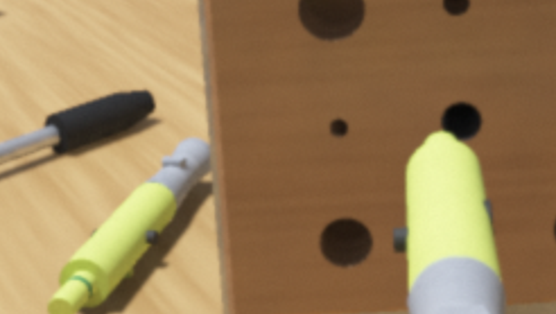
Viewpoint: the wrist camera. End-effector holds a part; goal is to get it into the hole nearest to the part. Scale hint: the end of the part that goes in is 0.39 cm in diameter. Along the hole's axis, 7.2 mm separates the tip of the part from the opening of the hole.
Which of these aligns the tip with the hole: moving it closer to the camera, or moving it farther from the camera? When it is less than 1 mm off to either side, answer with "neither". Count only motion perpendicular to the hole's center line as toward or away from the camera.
neither
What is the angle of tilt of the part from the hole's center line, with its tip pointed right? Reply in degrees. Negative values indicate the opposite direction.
-1
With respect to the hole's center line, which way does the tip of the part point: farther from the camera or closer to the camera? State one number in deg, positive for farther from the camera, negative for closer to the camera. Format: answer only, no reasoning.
1
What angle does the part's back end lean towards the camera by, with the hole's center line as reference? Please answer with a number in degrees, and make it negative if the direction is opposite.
1
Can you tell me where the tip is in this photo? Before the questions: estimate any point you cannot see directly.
(441, 149)
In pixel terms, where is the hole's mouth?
(461, 121)
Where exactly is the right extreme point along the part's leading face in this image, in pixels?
(459, 147)
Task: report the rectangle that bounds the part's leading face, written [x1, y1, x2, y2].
[423, 132, 459, 166]
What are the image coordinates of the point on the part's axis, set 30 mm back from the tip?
(454, 274)
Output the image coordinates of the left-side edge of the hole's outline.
(442, 123)
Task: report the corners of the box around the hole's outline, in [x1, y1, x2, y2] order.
[442, 103, 480, 139]
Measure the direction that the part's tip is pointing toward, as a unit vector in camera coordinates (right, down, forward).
[-0.05, -0.14, 0.99]
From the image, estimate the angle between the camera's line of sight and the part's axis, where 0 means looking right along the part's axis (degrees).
20°
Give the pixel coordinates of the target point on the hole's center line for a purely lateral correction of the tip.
(464, 144)
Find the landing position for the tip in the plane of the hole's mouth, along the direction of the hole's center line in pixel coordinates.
(439, 125)
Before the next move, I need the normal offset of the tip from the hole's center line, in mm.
2.5 mm
